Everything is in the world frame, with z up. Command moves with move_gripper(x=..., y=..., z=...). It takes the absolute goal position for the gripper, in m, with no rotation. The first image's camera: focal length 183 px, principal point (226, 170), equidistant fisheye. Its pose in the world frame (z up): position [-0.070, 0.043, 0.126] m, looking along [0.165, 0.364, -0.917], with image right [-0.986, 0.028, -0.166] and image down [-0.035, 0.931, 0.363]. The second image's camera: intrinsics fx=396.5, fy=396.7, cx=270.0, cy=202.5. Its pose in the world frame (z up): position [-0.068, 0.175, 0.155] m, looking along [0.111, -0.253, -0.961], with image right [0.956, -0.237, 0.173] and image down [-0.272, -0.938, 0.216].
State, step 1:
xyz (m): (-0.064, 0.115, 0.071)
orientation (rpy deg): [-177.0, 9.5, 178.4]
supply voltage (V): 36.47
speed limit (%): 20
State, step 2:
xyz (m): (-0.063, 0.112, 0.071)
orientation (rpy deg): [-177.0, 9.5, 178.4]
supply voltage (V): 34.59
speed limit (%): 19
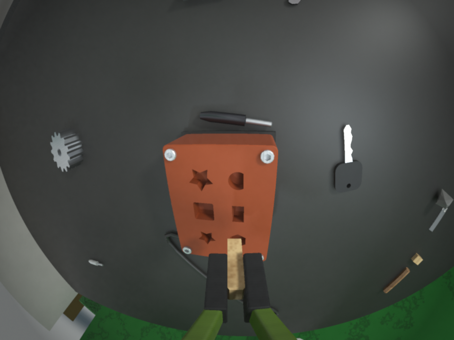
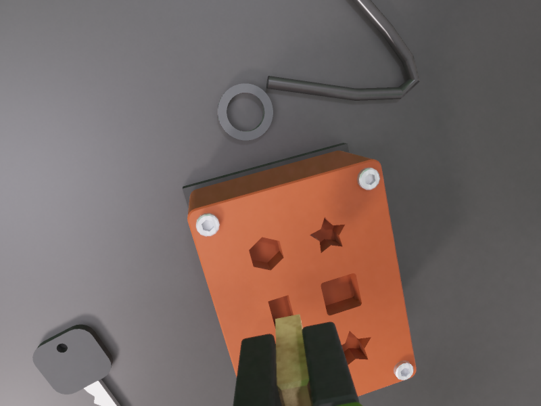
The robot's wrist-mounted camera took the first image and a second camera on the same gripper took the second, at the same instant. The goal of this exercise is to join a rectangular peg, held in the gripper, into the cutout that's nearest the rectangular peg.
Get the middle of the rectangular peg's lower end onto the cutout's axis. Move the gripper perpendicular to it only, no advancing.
move_gripper(x=-0.063, y=0.107, z=0.071)
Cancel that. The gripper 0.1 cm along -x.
move_gripper(x=-0.064, y=0.112, z=0.071)
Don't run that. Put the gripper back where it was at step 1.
move_gripper(x=-0.064, y=0.115, z=0.071)
